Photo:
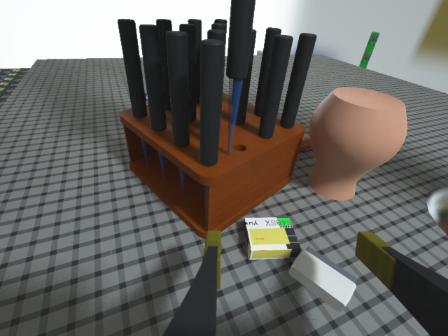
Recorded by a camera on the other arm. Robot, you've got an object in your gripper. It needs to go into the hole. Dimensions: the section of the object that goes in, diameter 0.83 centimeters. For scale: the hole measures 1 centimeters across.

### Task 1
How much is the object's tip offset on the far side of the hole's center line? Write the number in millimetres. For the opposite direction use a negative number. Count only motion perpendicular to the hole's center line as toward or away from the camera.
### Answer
-11.0

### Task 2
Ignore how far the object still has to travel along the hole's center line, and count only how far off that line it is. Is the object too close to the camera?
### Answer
Yes.

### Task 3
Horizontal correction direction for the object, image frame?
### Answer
right

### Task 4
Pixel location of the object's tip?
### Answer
(229, 154)

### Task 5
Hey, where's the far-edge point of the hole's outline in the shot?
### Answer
(240, 144)

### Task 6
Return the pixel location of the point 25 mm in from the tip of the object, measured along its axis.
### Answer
(232, 121)

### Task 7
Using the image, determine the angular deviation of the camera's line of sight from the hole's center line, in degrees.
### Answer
59.6

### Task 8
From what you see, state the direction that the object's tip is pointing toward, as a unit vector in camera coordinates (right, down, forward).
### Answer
[-0.07, 0.81, 0.59]

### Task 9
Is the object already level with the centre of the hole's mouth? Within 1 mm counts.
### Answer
Yes

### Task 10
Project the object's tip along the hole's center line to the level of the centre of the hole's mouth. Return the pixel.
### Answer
(229, 154)
